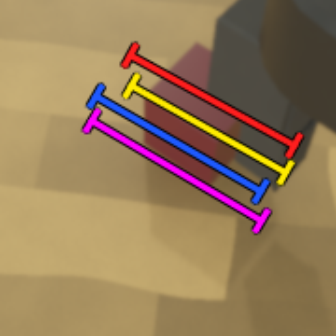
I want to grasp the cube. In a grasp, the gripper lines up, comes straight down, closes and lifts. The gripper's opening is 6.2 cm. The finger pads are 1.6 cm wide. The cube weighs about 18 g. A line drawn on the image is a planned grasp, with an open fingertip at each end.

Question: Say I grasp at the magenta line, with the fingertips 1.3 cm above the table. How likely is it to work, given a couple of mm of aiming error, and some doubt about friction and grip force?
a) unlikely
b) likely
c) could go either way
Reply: a
